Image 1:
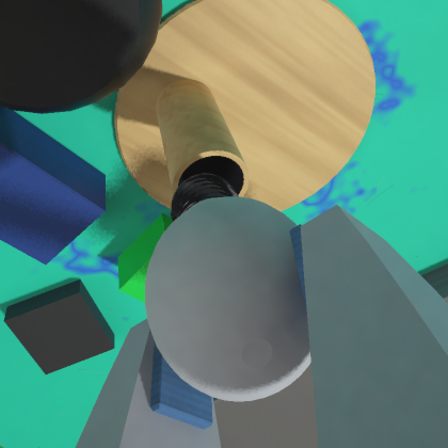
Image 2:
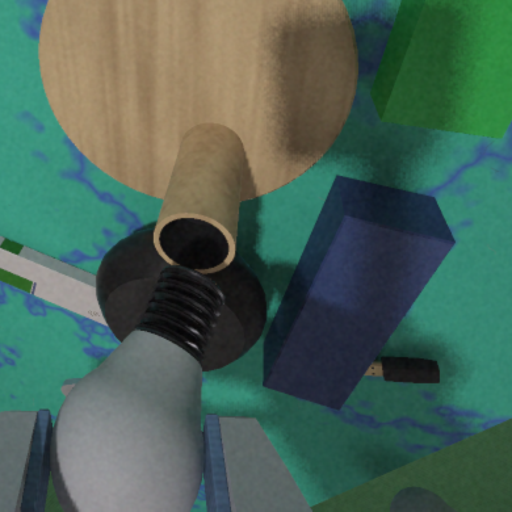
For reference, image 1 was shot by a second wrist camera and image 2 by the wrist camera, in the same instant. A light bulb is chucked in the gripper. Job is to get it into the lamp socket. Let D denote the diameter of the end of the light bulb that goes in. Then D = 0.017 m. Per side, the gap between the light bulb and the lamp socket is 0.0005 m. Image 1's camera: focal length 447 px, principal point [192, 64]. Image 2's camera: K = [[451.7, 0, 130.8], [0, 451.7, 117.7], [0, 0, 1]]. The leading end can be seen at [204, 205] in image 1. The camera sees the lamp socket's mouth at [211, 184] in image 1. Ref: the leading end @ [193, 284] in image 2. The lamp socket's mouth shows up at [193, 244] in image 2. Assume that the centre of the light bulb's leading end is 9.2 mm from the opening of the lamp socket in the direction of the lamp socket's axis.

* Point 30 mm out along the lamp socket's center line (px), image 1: [242, 276]
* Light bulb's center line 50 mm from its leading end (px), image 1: [256, 351]
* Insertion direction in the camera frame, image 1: [-0.17, -0.39, 0.90]
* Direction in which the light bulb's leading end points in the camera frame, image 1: [-0.11, -0.08, 0.99]
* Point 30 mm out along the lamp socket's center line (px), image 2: [172, 353]
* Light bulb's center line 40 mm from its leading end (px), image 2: [117, 471]
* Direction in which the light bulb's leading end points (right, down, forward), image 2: [0.44, -0.66, 0.61]
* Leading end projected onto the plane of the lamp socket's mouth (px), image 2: [198, 255]
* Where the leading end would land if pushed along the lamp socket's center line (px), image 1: [197, 181]
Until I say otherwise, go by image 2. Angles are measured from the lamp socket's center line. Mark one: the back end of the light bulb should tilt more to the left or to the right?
right
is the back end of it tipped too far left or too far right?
left
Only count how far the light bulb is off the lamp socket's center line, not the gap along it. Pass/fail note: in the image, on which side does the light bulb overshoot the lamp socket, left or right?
Right
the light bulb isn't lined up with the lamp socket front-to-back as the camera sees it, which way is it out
back, away from the camera
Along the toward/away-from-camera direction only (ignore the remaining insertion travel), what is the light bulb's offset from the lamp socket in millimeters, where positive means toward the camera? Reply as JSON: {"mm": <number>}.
{"mm": -3.6}
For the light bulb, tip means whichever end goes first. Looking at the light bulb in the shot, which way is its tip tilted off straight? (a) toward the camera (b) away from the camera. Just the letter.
a
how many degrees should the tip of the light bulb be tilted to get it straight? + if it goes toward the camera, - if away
-15.4°
